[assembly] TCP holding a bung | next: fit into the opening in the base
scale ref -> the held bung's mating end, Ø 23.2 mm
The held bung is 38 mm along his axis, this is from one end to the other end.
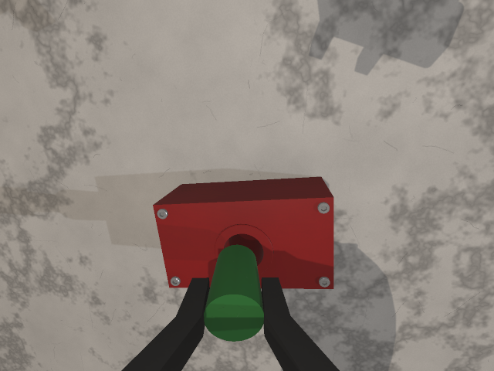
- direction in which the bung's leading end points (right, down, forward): [-0.01, -0.33, 0.94]
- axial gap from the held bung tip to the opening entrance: 12.8 mm
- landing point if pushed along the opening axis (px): (240, 249)
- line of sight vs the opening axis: 32°

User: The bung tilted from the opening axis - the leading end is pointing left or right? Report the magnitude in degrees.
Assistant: left, 8°
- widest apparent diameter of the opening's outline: 41 px
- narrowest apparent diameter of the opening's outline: 35 px
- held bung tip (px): (236, 261)

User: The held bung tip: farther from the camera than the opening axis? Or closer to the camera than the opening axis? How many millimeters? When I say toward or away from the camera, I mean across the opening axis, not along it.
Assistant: closer, 1.2 mm

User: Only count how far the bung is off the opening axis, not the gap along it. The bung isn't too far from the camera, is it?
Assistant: No, it isn't.
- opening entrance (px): (243, 252)
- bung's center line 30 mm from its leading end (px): (234, 303)

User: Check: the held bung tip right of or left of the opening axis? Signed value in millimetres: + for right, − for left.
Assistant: -2.1

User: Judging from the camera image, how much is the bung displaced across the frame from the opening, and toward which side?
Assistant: 2.1 mm toward the left
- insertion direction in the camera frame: [0.13, -0.28, 0.95]

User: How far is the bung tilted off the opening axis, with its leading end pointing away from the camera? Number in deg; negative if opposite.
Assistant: -1
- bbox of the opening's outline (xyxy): [223, 233, 263, 269]
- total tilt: 8°
